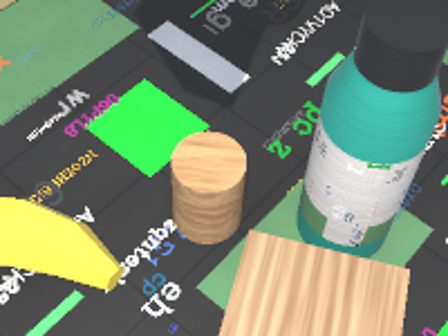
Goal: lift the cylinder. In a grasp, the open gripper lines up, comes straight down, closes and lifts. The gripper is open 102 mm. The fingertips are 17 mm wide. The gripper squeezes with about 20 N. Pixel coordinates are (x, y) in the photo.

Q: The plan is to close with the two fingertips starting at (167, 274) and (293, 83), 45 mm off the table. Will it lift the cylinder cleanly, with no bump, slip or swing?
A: No
